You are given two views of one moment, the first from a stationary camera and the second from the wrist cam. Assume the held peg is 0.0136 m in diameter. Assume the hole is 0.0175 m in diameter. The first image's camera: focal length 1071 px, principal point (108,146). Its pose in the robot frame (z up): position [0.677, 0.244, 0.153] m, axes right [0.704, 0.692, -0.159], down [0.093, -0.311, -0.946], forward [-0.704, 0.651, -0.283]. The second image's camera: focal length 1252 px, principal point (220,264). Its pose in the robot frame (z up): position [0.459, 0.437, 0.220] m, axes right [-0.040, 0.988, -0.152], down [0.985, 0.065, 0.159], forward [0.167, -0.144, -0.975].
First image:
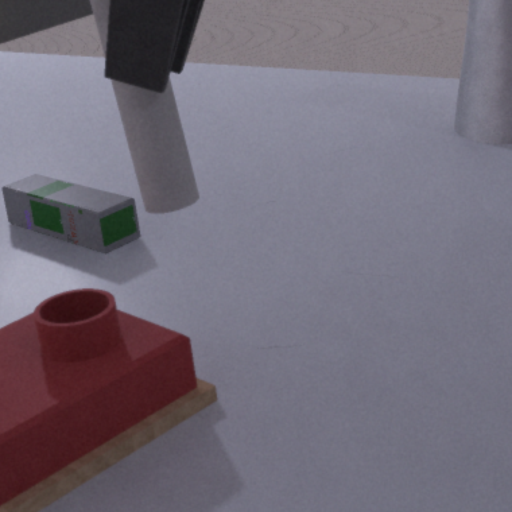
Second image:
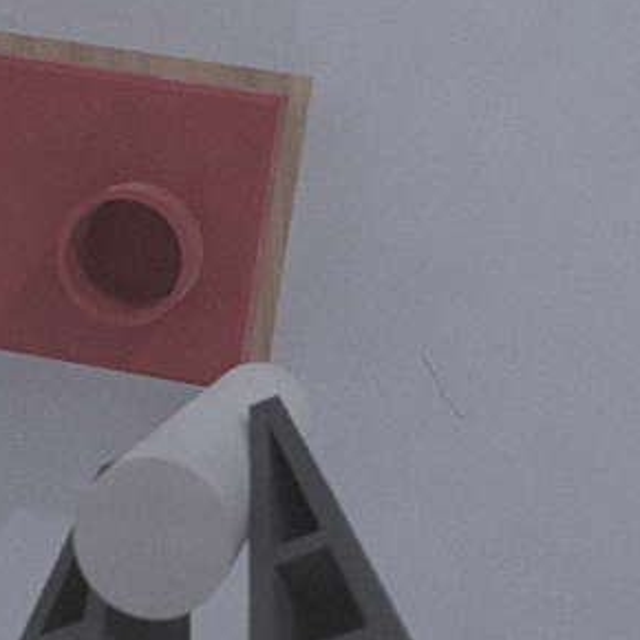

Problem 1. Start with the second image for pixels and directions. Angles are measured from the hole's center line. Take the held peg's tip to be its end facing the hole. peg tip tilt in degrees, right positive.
2

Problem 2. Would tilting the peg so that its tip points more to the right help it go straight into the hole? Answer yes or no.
no

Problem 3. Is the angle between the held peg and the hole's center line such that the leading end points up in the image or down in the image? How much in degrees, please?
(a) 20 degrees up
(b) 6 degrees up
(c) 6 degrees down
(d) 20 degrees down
c

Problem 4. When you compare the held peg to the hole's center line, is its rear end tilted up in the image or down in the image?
Up

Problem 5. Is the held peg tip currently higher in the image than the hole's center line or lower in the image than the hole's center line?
Lower

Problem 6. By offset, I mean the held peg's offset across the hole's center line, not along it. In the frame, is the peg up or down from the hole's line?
It's down from the line in the frame.
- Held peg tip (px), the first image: (172,203)
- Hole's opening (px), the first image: (74,306)
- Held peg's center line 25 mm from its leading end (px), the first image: (147,105)
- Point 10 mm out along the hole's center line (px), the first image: (67,269)
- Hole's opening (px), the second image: (123,258)
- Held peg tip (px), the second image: (258,414)
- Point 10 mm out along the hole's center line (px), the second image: (106,269)
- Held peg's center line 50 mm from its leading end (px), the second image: (176,510)
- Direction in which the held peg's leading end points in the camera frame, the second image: [0.18, -0.05, 0.98]
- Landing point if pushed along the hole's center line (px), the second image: (276,375)
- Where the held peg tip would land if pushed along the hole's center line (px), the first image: (184,281)

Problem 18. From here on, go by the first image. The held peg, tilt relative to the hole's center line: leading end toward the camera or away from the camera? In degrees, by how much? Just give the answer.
Toward, 3 degrees

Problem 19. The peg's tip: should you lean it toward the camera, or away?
away

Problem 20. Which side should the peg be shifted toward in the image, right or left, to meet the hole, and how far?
Left, 27.9 mm

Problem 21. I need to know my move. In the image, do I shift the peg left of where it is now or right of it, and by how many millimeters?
Left of it, 27.9 mm
